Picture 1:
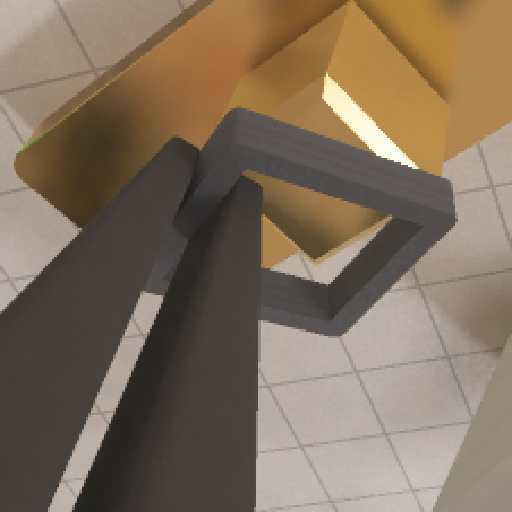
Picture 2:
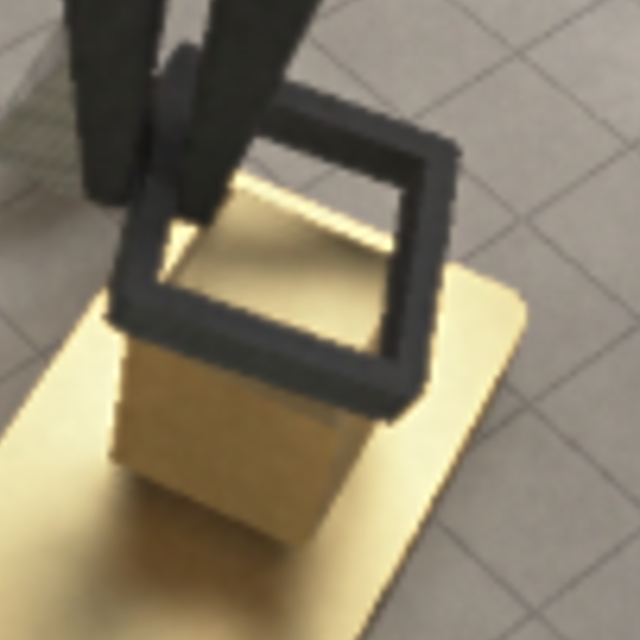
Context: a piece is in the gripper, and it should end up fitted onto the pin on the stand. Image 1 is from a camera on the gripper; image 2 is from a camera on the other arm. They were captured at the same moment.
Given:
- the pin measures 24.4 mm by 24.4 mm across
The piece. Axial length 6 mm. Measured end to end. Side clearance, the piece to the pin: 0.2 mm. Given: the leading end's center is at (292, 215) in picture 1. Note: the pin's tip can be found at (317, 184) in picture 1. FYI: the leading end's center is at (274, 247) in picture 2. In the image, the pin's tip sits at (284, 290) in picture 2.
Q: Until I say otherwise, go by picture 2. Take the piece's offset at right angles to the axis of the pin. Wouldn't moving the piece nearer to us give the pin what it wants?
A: No
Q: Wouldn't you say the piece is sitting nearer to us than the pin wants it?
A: Yes
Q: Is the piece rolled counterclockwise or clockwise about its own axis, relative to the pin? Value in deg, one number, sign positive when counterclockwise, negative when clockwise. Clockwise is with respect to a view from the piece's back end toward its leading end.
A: 18
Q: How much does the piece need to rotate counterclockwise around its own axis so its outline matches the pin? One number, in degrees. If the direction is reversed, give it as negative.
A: -18
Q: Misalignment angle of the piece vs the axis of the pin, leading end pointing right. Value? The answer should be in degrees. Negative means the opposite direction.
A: -16
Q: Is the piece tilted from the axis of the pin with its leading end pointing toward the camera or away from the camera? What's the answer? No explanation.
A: away
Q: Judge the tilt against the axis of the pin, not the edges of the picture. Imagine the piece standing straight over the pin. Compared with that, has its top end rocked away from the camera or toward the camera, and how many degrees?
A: Toward the camera, 5 degrees.
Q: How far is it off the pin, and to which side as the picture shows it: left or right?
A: 1.9 mm to the left
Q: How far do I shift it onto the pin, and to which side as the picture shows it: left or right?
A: 1.9 mm to the right
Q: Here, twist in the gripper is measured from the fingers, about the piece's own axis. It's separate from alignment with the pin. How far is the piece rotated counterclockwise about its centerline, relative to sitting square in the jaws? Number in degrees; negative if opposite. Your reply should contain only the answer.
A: 3
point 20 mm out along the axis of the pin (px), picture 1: (289, 280)
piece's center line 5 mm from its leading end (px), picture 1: (291, 245)
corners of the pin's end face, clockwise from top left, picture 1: (216, 171), (322, 98), (419, 197), (313, 261)
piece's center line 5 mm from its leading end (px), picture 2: (294, 223)
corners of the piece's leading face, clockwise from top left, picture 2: (155, 70), (435, 173), (398, 430), (98, 328)
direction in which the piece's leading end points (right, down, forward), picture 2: [-0.32, 0.40, 0.86]
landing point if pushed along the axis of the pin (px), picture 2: (264, 293)
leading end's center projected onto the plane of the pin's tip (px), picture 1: (302, 181)
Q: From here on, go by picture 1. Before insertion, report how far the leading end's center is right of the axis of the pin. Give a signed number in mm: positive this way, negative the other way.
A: -2.1
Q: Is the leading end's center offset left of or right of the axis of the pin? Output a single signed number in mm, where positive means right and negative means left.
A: -2.1
